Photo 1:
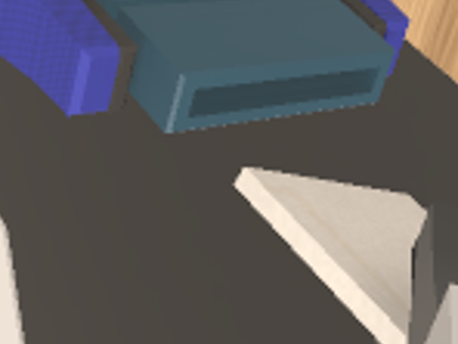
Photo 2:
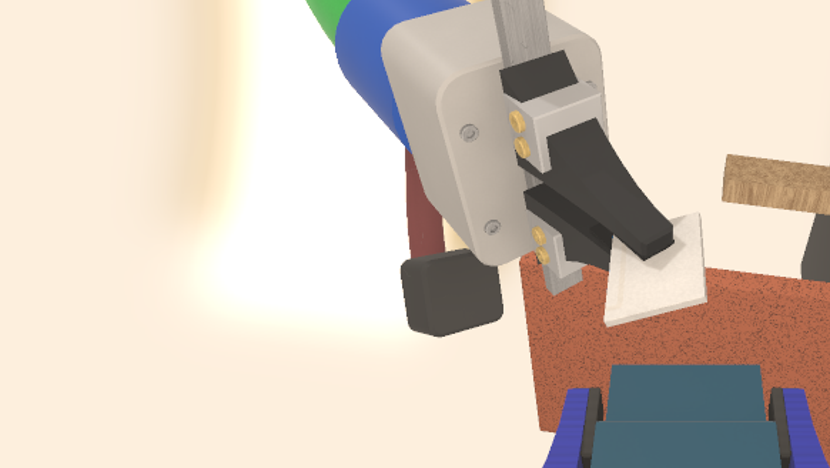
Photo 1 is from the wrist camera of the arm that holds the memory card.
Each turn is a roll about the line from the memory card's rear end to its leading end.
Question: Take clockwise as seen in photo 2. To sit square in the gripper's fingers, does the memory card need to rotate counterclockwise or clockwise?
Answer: Clockwise
